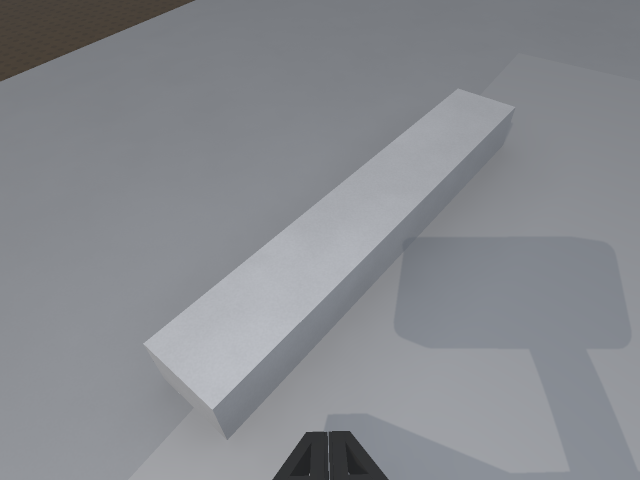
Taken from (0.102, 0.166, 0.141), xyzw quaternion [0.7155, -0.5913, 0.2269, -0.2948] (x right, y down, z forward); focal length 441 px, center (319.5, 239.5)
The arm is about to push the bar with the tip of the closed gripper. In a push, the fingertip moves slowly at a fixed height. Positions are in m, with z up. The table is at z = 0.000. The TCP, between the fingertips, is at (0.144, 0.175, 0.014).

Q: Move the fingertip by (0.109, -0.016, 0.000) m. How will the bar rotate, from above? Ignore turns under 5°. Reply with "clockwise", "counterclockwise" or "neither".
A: neither

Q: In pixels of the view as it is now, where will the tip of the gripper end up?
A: (409, 197)

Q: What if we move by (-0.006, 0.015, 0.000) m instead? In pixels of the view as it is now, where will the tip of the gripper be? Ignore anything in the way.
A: (269, 454)
